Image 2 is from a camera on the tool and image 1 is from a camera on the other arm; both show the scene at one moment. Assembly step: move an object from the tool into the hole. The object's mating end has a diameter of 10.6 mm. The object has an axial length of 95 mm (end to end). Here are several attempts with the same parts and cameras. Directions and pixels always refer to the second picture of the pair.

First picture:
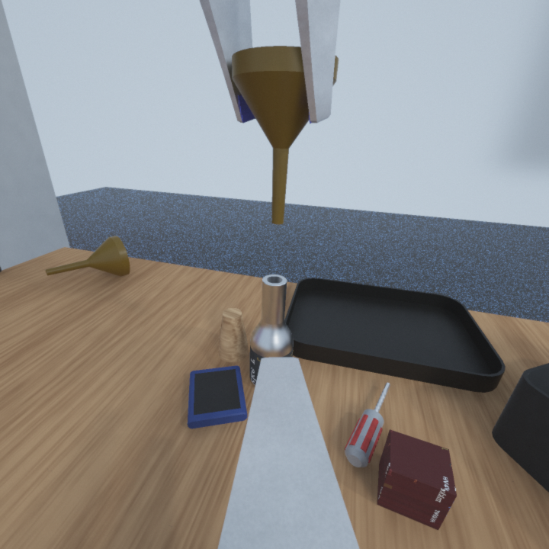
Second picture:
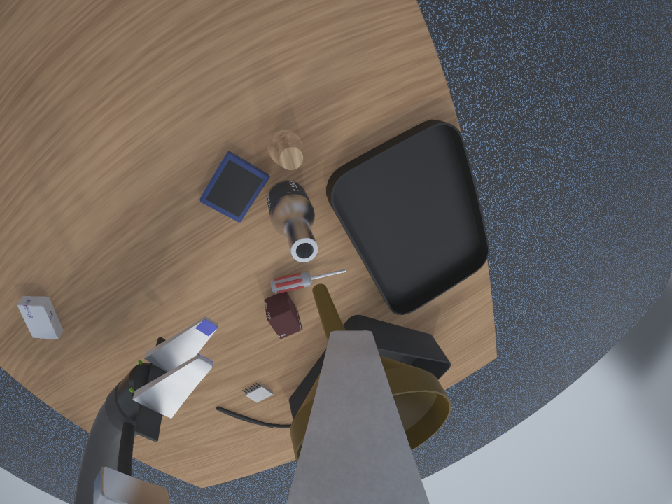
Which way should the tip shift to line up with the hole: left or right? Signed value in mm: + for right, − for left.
-0.4
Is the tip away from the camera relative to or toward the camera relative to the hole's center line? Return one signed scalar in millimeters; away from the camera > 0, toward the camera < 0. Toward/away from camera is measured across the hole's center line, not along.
+0.1
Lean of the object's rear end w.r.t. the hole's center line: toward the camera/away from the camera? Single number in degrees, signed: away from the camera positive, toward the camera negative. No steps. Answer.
0
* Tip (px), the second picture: (319, 289)
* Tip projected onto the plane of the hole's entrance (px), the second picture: (305, 250)
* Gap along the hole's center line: 45.2 mm

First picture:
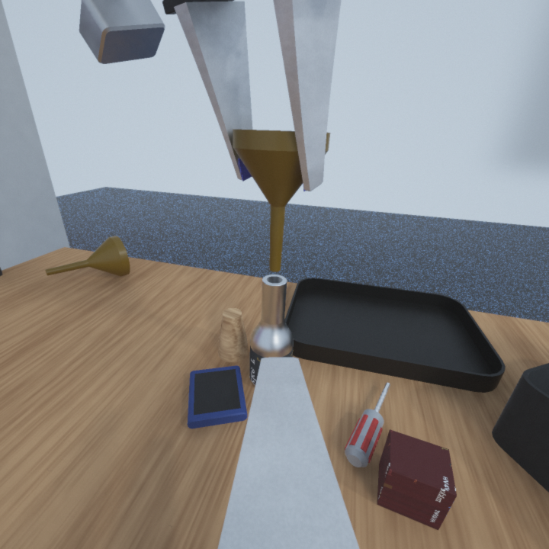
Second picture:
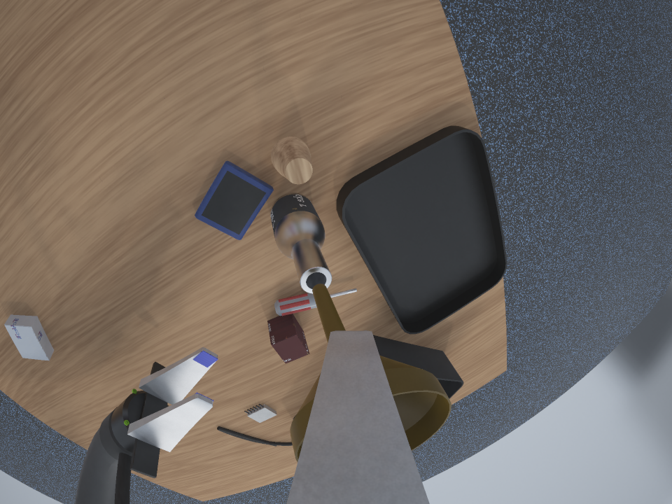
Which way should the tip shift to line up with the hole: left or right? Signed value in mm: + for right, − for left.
0.0
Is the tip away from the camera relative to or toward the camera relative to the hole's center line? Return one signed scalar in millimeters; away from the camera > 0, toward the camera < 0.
0.0
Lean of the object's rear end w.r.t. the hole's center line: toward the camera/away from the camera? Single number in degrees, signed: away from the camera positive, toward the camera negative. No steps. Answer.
0
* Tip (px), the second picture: (319, 289)
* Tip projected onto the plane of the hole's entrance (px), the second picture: (316, 281)
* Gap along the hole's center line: 8.8 mm

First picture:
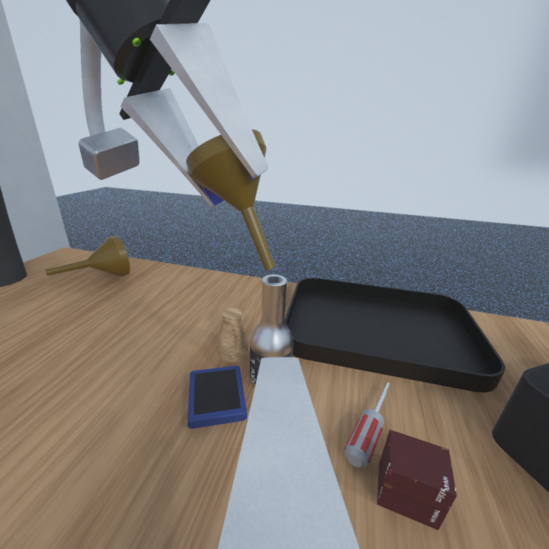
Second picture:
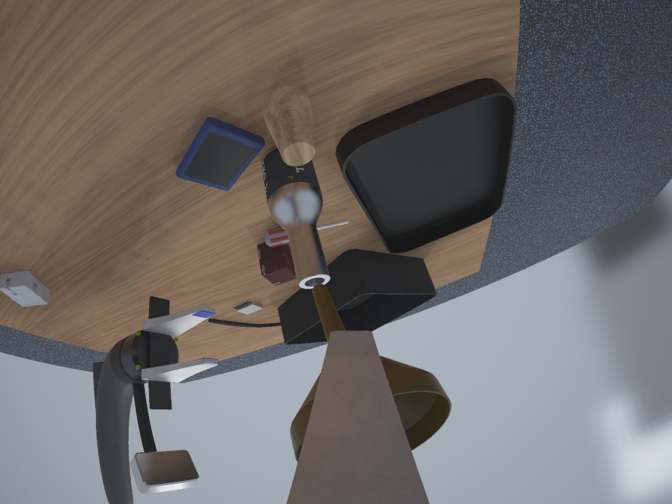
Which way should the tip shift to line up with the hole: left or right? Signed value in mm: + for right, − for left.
-1.7
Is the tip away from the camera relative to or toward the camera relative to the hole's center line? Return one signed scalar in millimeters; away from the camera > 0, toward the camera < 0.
-5.3
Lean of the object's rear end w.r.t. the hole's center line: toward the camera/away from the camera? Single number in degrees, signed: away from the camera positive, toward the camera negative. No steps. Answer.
-30
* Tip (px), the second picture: (319, 289)
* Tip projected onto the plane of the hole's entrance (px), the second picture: (316, 278)
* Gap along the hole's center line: 7.4 mm

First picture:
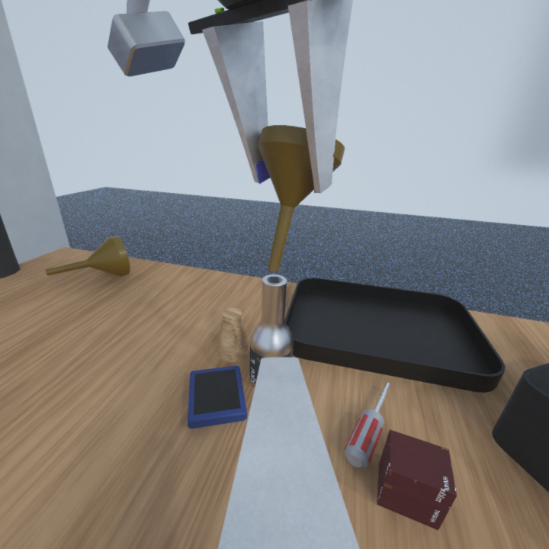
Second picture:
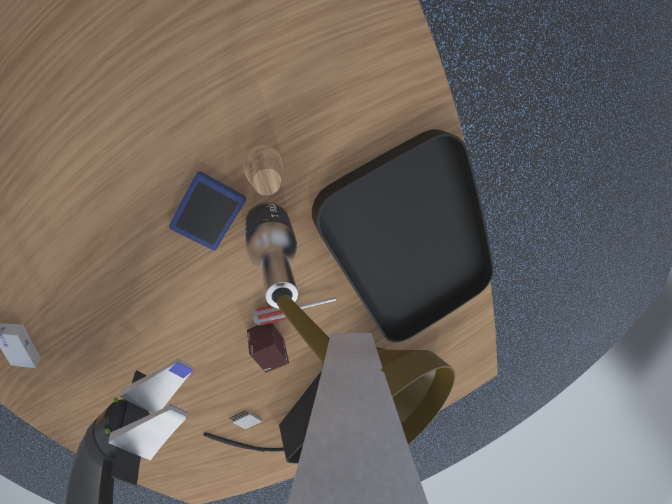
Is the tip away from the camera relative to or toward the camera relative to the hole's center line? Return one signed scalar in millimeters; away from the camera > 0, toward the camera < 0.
-2.2
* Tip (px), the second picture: (283, 301)
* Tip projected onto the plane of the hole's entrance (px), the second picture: (281, 293)
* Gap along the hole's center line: 7.6 mm

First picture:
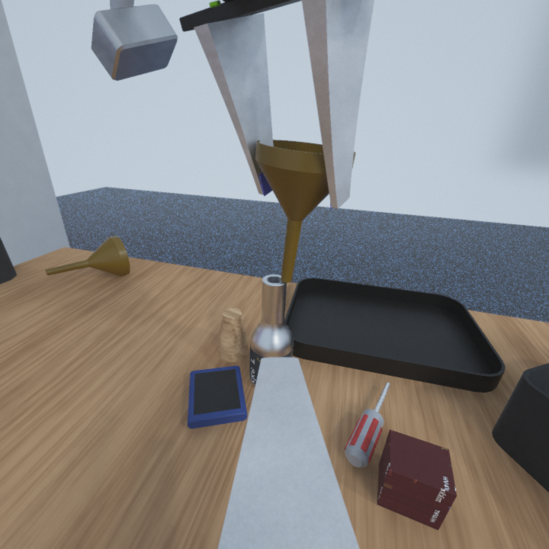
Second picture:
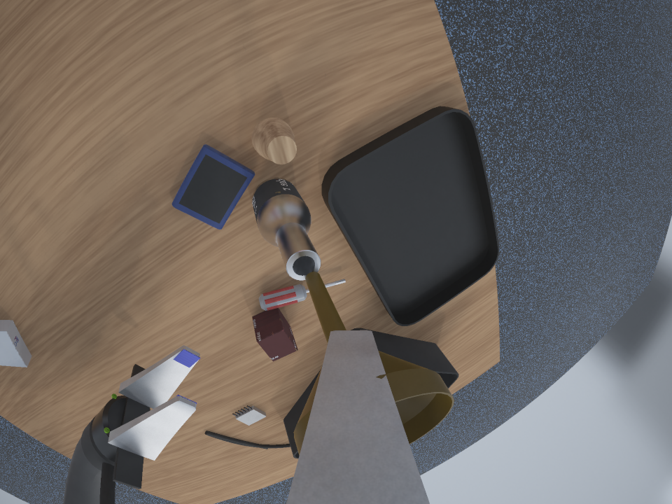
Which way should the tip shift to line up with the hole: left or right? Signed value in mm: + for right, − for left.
-1.7
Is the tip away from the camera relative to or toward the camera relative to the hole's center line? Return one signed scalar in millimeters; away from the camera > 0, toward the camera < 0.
+8.8
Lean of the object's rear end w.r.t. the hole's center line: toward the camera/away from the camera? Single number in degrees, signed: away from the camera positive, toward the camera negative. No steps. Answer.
+5
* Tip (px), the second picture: (312, 277)
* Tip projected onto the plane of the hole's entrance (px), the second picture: (312, 276)
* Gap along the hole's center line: 1.1 mm
